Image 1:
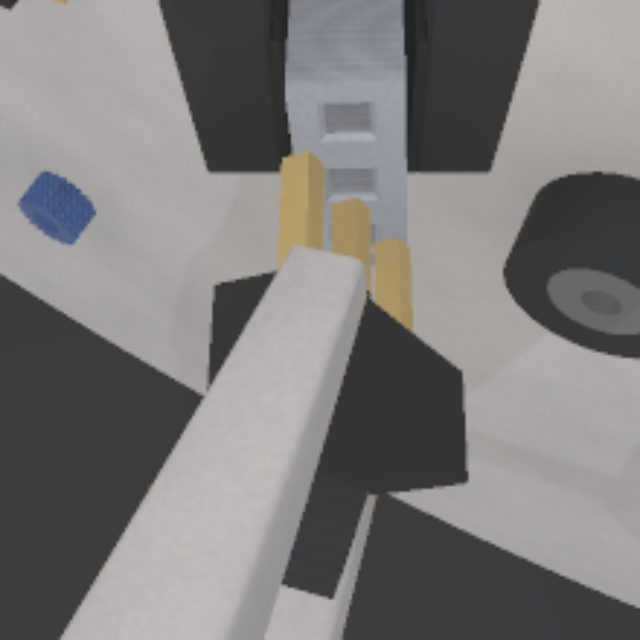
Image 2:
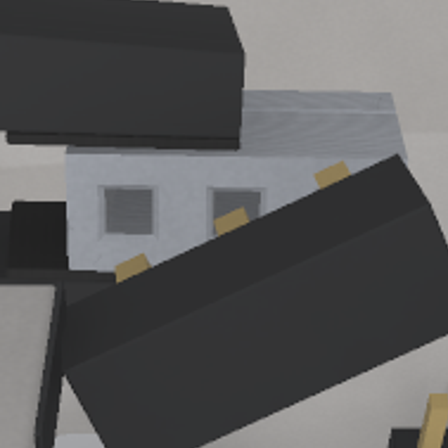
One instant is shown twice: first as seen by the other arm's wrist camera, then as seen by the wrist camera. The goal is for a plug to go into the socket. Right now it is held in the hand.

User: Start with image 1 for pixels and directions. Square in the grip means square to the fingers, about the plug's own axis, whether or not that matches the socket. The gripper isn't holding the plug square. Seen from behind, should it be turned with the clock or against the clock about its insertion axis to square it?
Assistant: It should be turned with the clock.
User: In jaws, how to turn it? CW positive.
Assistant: +24°
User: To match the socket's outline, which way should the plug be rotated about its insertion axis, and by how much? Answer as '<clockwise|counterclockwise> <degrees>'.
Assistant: clockwise 25
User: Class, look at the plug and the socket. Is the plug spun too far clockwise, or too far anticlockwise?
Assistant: anticlockwise
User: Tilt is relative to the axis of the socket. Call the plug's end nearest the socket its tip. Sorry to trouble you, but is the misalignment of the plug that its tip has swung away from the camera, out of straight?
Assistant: No
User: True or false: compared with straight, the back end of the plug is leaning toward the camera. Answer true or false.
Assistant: false
